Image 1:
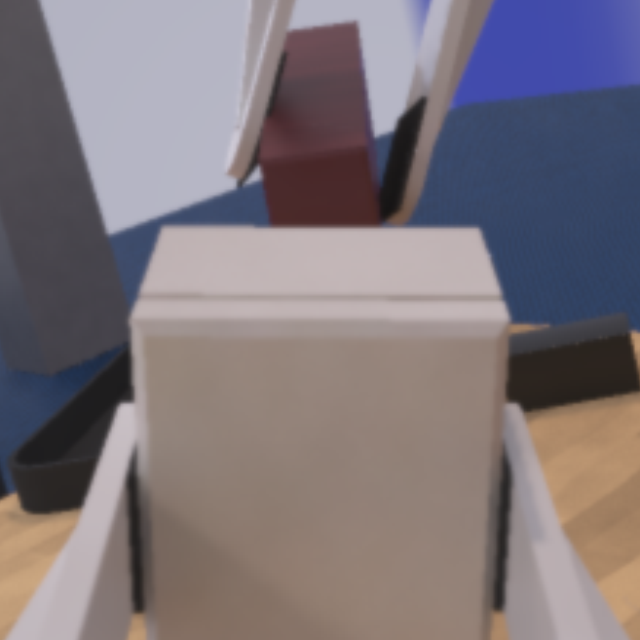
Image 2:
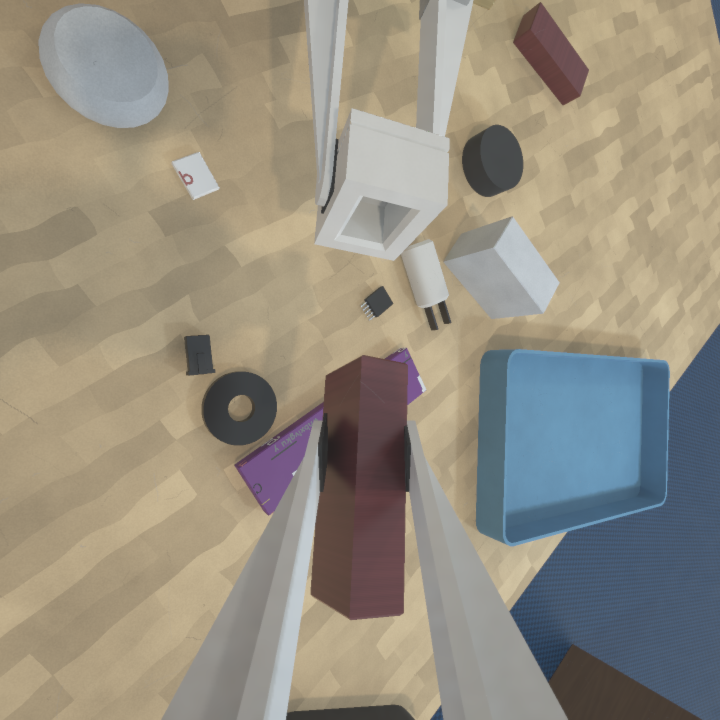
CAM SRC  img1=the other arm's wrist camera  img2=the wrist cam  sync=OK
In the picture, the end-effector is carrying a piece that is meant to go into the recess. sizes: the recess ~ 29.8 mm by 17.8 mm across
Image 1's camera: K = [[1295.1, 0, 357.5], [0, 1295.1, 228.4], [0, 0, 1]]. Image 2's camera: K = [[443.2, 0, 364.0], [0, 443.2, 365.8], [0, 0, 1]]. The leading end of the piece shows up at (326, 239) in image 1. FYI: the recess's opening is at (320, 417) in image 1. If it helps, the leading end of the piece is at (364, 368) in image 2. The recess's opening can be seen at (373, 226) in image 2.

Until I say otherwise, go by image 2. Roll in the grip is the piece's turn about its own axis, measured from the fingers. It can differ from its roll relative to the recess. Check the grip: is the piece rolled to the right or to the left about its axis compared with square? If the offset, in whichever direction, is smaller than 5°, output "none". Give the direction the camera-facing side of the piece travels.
Right
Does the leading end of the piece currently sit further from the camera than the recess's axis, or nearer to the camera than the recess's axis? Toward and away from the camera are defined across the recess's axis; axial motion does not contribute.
Nearer
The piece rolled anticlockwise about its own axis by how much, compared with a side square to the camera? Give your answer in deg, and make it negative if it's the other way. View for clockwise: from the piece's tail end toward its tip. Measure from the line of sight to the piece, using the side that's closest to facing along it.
-27
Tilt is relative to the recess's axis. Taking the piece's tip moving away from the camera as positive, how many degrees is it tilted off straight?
5°
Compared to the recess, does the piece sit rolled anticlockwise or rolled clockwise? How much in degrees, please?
Clockwise, 9°
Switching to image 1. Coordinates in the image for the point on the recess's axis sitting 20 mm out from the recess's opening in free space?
(320, 345)
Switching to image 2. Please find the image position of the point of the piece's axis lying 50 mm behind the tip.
(357, 524)
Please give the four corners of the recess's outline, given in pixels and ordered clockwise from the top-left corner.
(363, 199), (412, 212), (382, 248), (340, 239)
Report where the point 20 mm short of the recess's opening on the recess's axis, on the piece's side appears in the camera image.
(370, 277)
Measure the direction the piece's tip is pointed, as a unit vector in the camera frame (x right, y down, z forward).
[0.04, -0.96, 0.28]
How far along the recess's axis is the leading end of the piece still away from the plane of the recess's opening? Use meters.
0.0541 m
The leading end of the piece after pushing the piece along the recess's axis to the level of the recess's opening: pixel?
(374, 223)
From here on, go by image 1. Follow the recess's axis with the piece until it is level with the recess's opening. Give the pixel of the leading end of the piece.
(327, 399)
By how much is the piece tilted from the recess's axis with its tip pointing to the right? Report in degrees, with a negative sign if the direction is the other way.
0
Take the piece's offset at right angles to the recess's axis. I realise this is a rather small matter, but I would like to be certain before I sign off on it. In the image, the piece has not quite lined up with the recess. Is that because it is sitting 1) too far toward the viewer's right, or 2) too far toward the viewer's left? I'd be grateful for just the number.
1
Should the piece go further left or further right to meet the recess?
left
